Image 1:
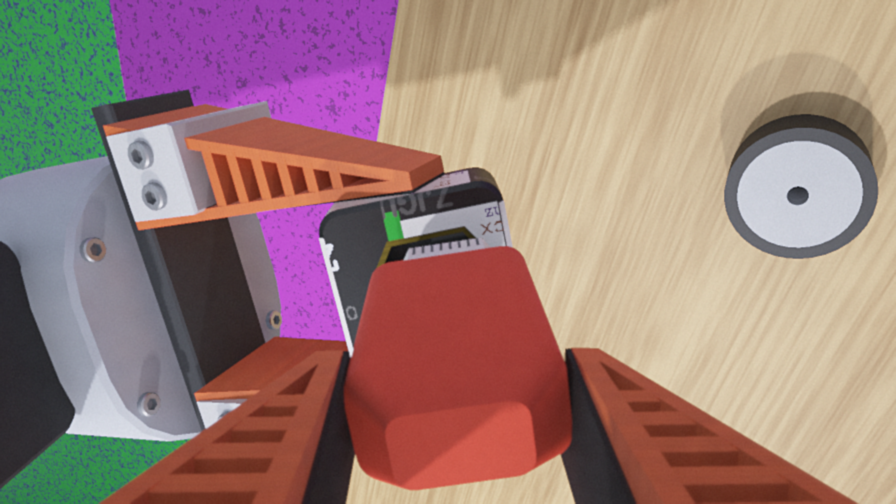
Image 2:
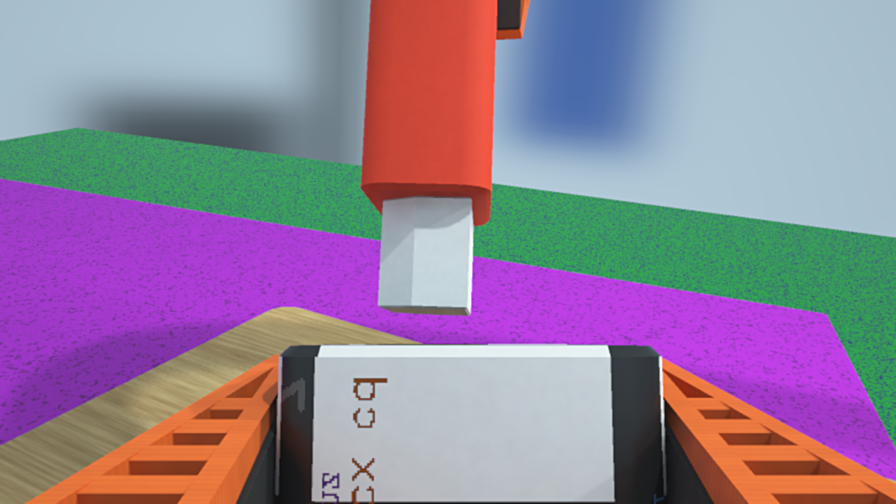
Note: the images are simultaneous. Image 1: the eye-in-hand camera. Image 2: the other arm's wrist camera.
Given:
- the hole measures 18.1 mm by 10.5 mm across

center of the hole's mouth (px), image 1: [433, 267]
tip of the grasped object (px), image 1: [449, 270]
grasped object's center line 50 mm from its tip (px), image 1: [460, 433]
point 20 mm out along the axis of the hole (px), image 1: [431, 307]
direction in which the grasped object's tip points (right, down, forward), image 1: [-0.02, -0.31, 0.95]
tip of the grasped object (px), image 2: [427, 311]
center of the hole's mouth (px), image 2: [427, 344]
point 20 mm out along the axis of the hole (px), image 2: [427, 171]
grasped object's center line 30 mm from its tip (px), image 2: [437, 67]
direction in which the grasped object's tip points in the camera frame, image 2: [-0.04, 0.99, -0.12]
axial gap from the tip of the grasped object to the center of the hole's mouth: 3.9 mm
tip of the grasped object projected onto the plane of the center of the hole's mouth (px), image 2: [427, 344]
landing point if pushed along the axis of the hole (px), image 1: [449, 263]
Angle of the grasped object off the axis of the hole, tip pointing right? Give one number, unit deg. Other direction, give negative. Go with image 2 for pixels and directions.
-2.1
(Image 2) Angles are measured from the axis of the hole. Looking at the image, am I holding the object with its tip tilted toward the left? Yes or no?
Yes
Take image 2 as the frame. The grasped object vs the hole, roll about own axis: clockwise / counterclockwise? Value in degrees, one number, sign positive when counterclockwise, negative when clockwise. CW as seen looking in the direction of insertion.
-3.1
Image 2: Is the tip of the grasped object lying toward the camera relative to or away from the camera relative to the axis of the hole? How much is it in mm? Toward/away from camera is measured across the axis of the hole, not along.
away, 3.0 mm
